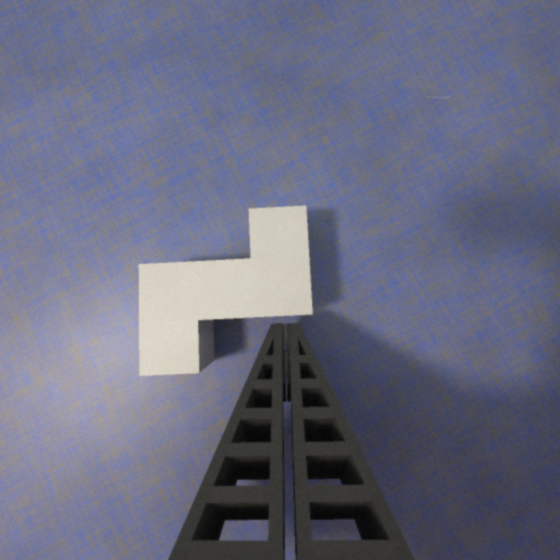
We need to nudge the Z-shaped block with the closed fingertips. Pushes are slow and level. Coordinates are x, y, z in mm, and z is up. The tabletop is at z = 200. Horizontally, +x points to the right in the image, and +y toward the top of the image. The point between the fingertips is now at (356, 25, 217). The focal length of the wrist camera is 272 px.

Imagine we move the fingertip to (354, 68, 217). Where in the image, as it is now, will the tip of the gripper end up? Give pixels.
(281, 235)

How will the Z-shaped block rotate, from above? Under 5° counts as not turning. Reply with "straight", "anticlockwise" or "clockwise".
anticlockwise

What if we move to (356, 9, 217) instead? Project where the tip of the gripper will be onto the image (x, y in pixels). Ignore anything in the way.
(285, 369)

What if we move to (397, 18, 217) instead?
(380, 349)
